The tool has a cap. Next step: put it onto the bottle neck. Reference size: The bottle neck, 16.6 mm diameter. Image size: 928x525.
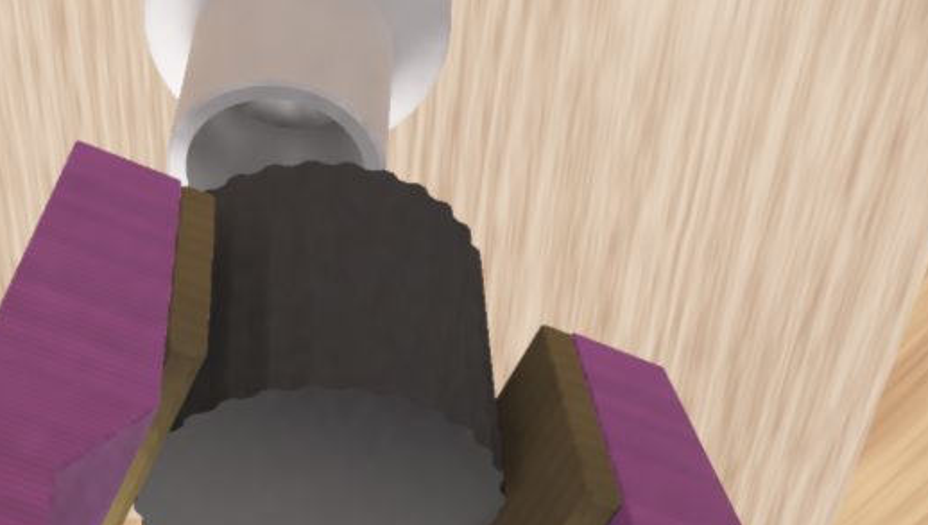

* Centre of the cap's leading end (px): (316, 282)
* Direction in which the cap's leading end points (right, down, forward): [0.01, -0.75, 0.66]
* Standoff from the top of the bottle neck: 14 mm
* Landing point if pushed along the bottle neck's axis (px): (329, 157)

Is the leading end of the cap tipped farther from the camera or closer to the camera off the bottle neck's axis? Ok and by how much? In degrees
5° closer

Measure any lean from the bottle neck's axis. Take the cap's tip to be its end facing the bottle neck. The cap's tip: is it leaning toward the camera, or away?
toward

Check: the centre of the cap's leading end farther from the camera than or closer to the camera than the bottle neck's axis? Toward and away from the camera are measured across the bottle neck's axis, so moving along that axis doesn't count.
Closer

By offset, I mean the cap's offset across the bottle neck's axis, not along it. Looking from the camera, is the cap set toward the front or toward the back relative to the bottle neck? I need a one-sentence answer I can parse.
It is set toward the front.
